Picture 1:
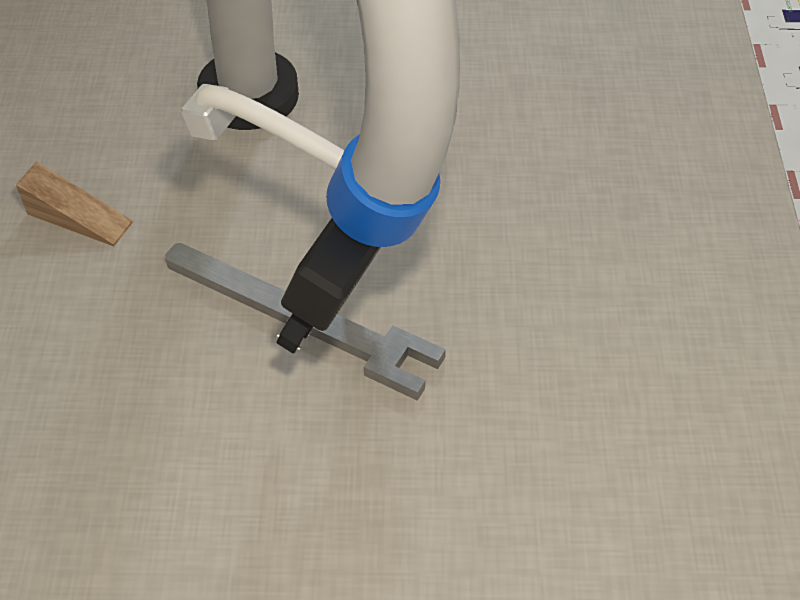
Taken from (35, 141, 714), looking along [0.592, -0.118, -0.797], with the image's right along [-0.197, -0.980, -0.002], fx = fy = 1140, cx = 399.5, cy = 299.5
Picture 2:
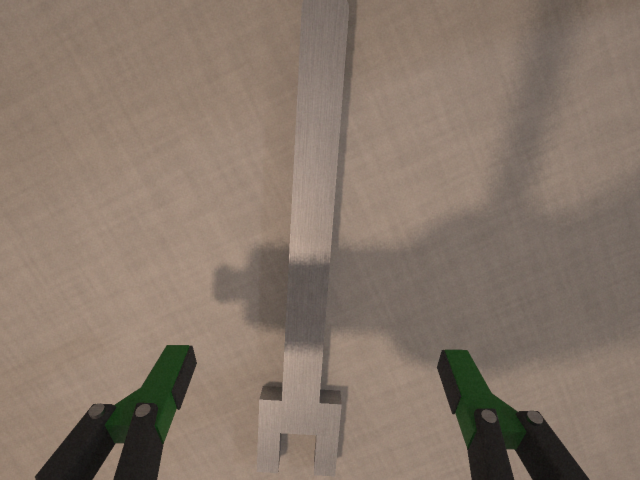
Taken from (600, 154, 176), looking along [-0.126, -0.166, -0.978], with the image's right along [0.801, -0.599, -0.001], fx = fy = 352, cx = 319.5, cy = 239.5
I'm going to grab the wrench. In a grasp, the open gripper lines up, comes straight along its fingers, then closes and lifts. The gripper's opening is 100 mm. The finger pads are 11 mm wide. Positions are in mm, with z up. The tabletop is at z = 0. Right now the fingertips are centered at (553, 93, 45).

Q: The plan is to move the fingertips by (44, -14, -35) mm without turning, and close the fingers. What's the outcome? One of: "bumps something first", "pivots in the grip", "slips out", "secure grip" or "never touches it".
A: bumps something first

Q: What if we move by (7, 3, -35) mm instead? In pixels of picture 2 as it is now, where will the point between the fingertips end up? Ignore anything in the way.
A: (324, 307)

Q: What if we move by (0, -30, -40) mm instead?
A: (351, 356)

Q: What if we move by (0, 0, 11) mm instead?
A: (316, 372)

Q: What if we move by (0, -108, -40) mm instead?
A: (431, 457)

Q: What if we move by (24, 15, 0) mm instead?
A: (343, 296)

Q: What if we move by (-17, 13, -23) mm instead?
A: (272, 329)
